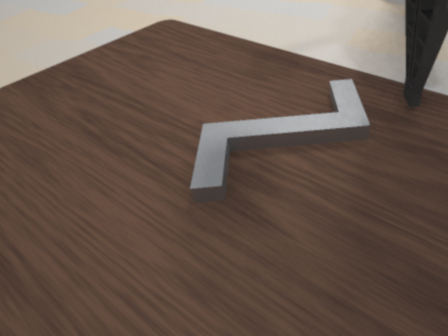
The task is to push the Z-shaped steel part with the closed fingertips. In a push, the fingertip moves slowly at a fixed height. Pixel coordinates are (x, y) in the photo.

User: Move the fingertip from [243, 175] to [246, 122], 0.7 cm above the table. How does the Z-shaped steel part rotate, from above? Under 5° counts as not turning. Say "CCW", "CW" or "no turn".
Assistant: CW
